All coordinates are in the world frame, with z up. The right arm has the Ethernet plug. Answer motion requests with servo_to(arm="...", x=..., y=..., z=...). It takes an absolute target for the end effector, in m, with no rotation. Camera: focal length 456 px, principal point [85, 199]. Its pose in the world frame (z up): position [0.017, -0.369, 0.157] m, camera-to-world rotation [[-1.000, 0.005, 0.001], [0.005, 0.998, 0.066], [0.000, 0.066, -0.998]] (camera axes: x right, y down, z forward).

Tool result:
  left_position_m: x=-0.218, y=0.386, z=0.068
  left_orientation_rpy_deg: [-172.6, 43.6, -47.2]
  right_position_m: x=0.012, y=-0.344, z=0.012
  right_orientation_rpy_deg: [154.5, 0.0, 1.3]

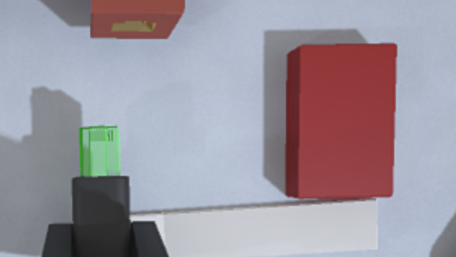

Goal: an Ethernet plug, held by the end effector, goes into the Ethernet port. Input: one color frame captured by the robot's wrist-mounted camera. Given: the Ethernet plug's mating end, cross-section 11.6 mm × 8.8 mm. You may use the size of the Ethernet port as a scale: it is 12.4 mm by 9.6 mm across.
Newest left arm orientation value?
[-172.6, 43.6, -47.2]
